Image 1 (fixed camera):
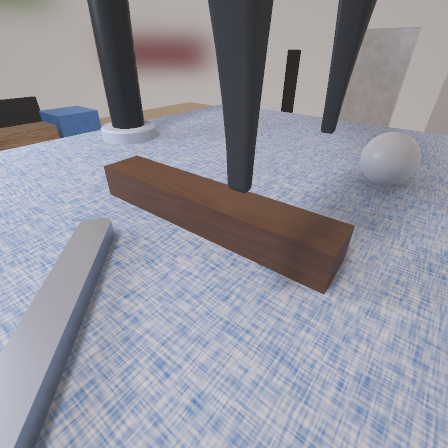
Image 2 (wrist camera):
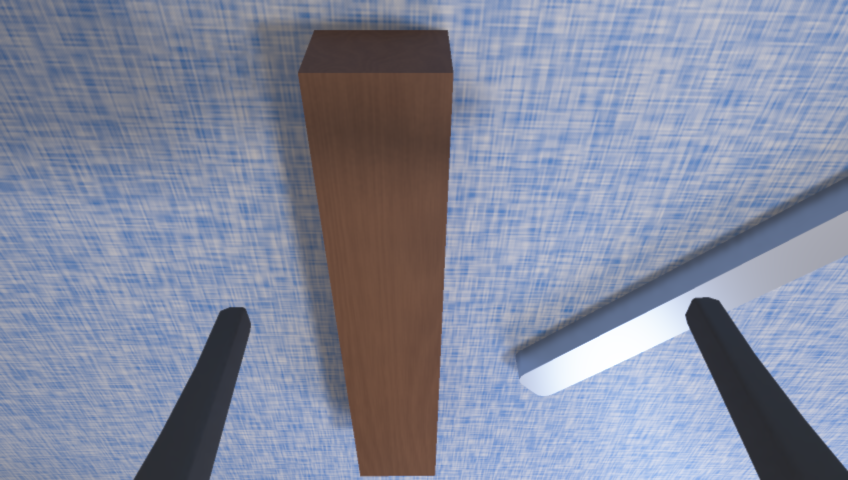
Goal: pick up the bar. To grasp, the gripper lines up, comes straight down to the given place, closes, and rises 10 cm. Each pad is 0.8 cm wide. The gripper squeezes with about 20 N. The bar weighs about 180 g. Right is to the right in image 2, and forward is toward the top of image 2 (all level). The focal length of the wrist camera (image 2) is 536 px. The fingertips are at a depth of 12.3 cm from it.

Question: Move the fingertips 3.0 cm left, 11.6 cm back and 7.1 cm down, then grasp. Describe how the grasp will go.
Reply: It's held firmly, and lifts cleanly.

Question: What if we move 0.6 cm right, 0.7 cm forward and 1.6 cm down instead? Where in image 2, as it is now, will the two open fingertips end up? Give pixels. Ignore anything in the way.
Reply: (283, 247) and (698, 238)

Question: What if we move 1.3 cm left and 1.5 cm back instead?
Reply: (210, 357) and (617, 349)

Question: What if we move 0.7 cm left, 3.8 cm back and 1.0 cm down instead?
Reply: (261, 375) and (609, 368)

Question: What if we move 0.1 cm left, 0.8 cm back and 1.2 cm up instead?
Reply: (240, 381) and (693, 372)

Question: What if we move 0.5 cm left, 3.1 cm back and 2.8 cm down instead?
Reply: (274, 311) and (603, 304)

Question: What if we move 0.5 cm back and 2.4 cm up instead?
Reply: (227, 423) and (724, 413)

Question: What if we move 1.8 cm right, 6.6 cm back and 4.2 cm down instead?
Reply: (360, 346) and (634, 340)

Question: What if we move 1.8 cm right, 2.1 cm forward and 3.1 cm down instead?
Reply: (330, 163) and (738, 155)
